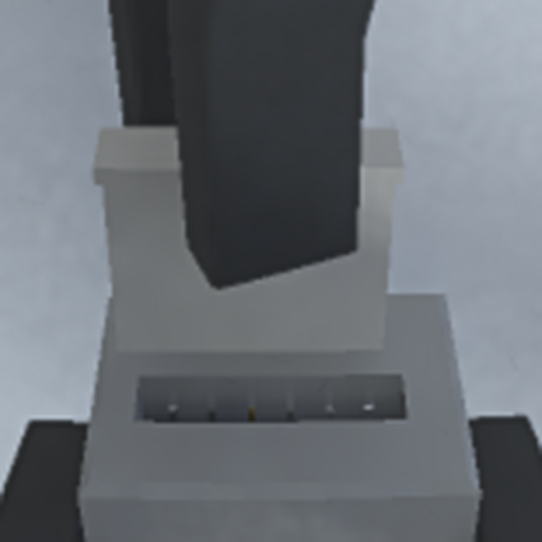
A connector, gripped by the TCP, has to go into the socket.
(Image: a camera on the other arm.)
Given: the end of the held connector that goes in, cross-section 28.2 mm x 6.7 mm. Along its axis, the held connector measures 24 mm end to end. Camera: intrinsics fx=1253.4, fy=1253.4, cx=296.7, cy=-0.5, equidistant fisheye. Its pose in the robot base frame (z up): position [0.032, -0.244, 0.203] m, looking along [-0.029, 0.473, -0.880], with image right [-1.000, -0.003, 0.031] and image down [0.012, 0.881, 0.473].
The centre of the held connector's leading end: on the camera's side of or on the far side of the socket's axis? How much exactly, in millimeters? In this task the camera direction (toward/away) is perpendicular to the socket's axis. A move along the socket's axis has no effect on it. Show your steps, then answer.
Leading end at (250, 332), socket at (270, 398)
Gap along the axis ≈ 3.8 mm
Pushed straight in, it lands at (250, 357)
Its miss has a component of 41.2 px away from the camera
Scale that way ≈ 6.31 px/mm
Offset = 41.2 / 6.31 = 6.5 mm
Final answer: far side, 6.5 mm
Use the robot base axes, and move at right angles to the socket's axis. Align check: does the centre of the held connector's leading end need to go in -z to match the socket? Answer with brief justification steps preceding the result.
Move right ≈ 2.0 mm, along [-1.00, 0.00, -0.01]
Move away from the camera ≈ -6.5 mm, along [0.01, 0.03, -1.00]
z: 2.0 × -0.01 + -6.5 × -1.0 = 6.5 mm
Final answer: no
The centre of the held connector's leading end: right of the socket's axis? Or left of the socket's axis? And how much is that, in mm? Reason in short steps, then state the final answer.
Leading end at (250, 332), socket at (270, 398)
Gap along the axis ≈ 3.8 mm
Pushed straight in, it lands at (250, 357)
Its miss has a component of 18.8 px left
Scale that way ≈ 9.27 px/mm
Offset = 18.8 / 9.27 = 2.0 mm
Final answer: left, 2.0 mm
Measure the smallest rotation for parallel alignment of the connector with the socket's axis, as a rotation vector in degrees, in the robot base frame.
[1, 0, 1]
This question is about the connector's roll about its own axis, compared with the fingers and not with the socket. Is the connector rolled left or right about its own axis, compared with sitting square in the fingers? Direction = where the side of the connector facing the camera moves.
left
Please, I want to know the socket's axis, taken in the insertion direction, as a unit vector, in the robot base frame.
[0.00, 1.00, 0.03]
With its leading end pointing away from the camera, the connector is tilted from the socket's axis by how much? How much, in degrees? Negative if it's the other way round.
+1
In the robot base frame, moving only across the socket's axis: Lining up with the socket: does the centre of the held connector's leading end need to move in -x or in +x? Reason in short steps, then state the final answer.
Move right ≈ 2.0 mm, along [-1.00, 0.00, -0.01]
Move away from the camera ≈ -6.5 mm, along [0.01, 0.03, -1.00]
x: 2.0 × -1.0 + -6.5 × 0.01 = -2.1 mm
Final answer: -x
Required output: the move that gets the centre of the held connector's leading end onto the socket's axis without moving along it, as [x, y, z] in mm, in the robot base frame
[-2.1, -0.2, 6.5]
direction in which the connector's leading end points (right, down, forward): [-0.01, 0.89, 0.46]
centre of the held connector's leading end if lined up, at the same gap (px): (270, 373)
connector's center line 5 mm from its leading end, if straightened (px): (249, 297)
